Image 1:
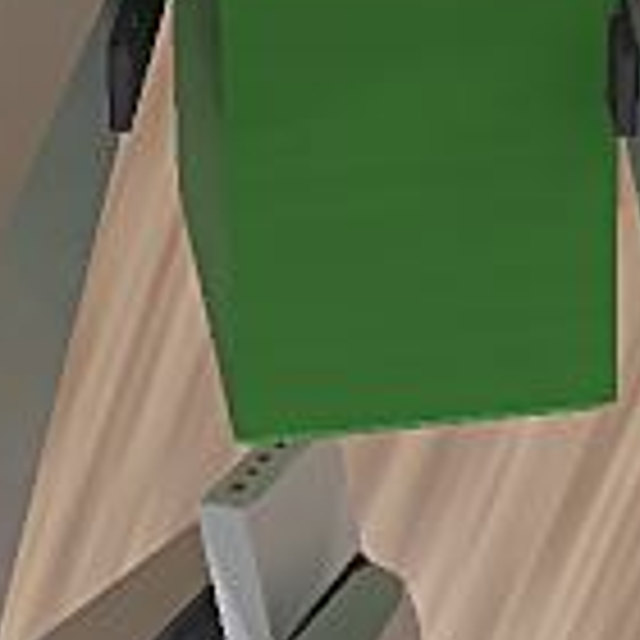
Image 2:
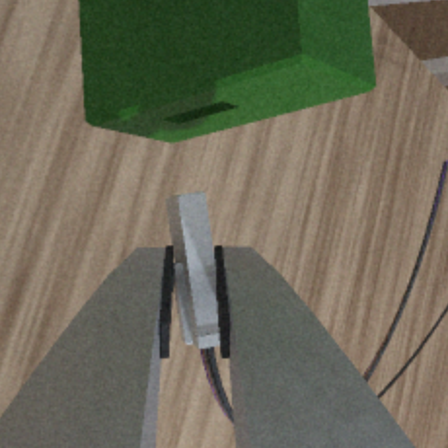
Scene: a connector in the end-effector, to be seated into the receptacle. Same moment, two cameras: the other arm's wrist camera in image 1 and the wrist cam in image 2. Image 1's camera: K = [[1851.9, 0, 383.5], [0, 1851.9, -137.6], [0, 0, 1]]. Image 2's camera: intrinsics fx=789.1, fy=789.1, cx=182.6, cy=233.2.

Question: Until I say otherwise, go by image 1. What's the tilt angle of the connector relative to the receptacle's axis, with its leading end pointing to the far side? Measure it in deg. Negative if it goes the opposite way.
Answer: -4
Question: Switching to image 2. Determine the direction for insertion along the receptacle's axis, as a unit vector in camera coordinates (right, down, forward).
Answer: [-0.07, -0.99, 0.12]
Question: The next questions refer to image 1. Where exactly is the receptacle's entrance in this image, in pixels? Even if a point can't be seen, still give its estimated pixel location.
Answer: [328, 272]
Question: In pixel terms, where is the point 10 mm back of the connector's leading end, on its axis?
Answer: [291, 569]
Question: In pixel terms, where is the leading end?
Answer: [266, 457]
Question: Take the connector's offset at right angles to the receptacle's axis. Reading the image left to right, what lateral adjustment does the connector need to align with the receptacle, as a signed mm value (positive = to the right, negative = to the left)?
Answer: +5.1 mm
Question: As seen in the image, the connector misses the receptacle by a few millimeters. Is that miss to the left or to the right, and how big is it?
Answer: To the left, 5.1 mm
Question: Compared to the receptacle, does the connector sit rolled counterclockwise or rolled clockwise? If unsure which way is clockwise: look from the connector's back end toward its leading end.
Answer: Counterclockwise
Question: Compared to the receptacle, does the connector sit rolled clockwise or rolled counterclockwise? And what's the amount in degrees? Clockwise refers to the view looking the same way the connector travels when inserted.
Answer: Counterclockwise, 41 degrees
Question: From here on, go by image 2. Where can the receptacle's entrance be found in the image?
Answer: [199, 113]
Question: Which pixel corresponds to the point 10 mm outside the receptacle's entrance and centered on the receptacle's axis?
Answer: [203, 169]
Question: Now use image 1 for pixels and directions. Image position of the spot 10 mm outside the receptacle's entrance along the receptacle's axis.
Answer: [331, 396]
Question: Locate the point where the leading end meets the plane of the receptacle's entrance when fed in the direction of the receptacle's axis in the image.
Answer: [261, 275]
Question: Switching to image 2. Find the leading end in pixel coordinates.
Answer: [184, 194]
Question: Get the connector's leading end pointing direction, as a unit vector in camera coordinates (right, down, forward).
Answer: [-0.14, -0.99, -0.04]
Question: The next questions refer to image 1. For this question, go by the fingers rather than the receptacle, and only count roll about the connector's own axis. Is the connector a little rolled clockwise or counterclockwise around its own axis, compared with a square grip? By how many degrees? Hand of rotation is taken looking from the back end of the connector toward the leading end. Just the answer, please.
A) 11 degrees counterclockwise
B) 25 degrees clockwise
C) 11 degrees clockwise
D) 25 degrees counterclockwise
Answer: C
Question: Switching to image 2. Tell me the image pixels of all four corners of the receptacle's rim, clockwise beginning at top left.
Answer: [160, 119], [222, 101], [240, 106], [178, 123]
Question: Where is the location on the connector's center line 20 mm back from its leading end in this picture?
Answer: [201, 311]
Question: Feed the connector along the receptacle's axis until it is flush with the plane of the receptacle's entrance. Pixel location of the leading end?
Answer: [178, 109]
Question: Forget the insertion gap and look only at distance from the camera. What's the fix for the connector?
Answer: Move it away from the camera.
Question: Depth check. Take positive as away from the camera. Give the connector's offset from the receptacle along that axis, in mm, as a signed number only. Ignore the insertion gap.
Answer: -3.6
